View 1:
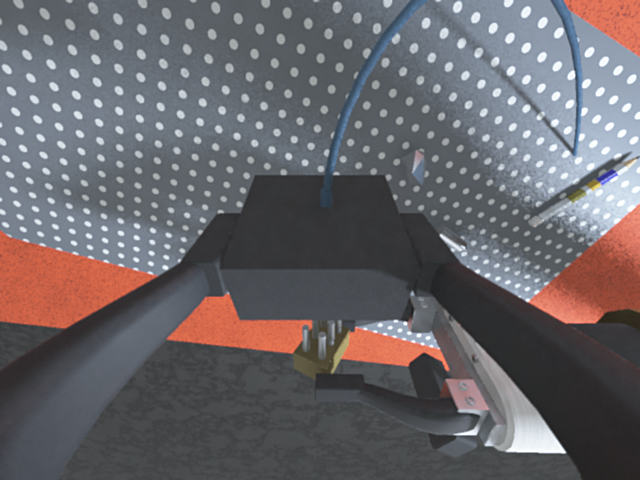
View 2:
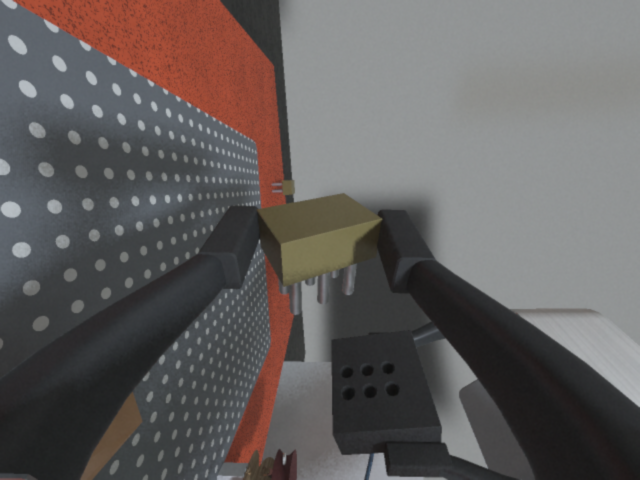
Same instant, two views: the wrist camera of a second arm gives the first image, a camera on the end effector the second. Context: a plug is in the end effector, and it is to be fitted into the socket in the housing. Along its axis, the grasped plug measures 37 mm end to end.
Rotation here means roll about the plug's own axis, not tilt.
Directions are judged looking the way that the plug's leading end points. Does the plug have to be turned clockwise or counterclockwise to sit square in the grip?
Clockwise

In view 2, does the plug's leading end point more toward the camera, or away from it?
Away

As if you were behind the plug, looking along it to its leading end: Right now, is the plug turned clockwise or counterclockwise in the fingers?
Counterclockwise
